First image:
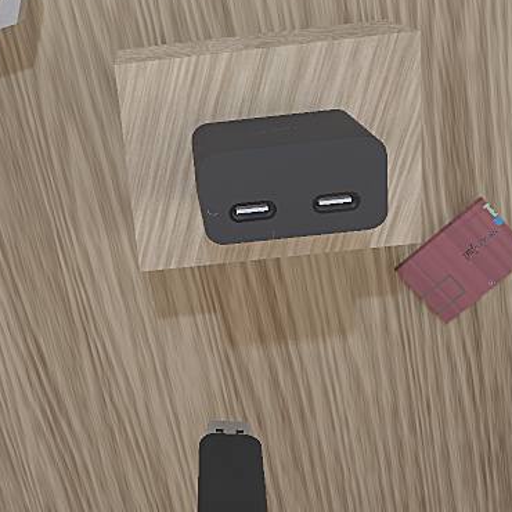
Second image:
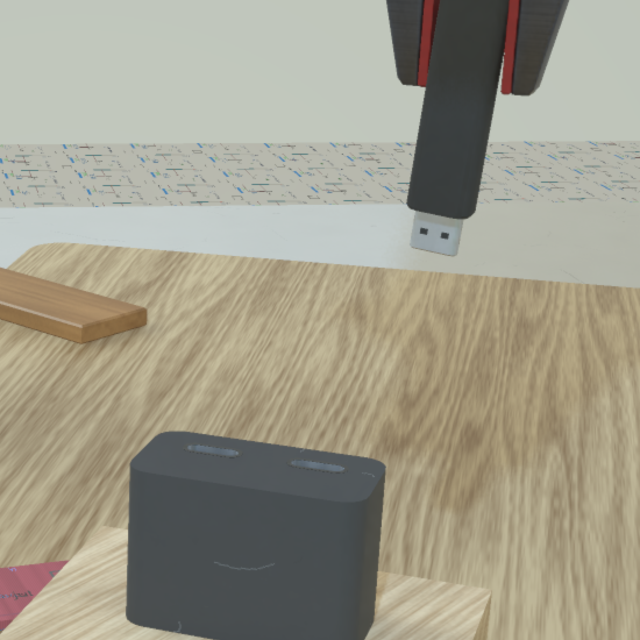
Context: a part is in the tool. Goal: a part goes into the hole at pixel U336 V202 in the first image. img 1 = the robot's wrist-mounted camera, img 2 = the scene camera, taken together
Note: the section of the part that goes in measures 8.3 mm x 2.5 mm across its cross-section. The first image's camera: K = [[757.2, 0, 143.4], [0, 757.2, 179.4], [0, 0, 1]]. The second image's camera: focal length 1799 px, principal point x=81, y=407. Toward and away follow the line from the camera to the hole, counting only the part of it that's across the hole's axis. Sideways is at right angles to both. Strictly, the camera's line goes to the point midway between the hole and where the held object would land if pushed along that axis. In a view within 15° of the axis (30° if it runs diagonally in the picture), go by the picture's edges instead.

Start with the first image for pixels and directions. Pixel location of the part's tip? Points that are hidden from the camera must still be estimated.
x=229, y=425
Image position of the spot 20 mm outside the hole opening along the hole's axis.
x=362, y=237
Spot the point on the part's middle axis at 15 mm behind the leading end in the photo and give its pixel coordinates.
x=231, y=481
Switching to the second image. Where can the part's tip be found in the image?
x=433, y=251
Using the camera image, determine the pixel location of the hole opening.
x=212, y=450
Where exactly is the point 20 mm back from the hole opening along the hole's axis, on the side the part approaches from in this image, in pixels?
x=217, y=334
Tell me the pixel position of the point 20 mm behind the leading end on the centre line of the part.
x=453, y=134
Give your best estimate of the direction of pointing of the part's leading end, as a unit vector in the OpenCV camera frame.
[-0.10, 0.93, 0.35]
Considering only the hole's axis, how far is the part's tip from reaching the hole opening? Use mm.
29 mm
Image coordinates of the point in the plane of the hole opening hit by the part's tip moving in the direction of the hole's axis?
x=419, y=415
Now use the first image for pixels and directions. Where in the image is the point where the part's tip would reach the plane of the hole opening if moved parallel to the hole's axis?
x=215, y=346
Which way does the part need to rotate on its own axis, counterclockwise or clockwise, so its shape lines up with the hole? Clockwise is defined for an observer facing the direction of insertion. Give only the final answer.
Counterclockwise
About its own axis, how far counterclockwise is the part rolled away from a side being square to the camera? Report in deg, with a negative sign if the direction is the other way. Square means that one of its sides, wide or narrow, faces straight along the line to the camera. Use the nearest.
-3.7
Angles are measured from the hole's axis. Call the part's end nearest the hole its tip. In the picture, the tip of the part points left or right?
right
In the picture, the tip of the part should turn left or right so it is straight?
left
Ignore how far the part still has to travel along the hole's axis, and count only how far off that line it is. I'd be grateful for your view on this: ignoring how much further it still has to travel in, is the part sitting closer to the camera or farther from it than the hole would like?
farther
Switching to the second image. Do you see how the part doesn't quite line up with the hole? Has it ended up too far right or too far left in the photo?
It's ended up too far right.
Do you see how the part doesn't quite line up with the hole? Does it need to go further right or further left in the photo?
It needs to go further left.
